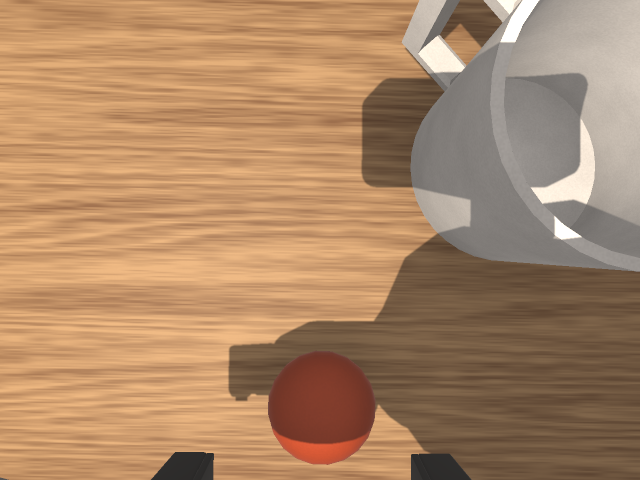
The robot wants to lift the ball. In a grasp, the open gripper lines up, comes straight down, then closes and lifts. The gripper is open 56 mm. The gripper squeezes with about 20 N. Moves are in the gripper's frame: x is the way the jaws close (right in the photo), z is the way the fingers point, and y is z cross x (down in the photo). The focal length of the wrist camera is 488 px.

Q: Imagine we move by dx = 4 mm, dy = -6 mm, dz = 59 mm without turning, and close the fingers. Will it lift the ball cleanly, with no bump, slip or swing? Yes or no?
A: Yes
